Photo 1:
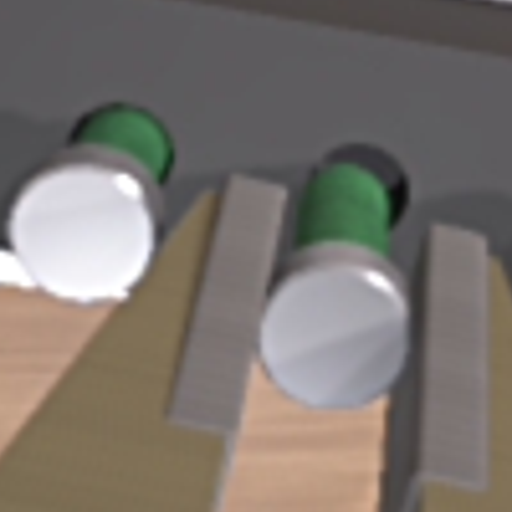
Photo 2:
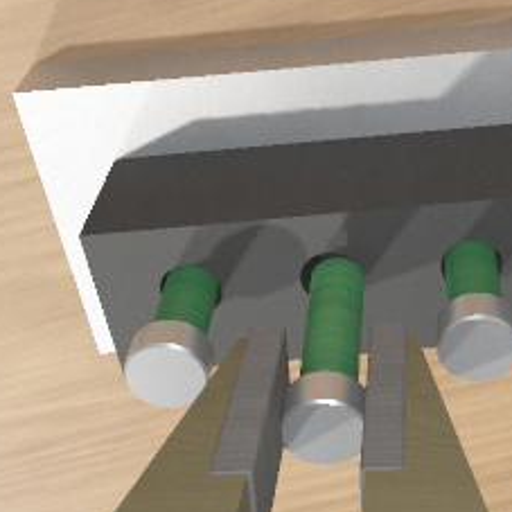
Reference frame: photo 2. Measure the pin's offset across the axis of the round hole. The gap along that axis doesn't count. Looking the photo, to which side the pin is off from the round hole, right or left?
Right
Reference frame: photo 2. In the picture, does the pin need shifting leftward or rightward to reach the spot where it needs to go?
It needs shifting leftward.
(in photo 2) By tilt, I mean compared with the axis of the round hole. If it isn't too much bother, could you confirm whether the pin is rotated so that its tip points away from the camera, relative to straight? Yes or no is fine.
No
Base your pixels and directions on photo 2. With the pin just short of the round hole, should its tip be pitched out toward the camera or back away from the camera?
Back away from the camera
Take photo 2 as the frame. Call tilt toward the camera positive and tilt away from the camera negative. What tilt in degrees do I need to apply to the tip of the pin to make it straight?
-2°
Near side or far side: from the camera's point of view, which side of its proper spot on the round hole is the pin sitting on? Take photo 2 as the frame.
Near side
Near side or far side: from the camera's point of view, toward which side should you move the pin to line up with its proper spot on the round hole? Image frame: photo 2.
Far side
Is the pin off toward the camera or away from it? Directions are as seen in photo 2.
toward
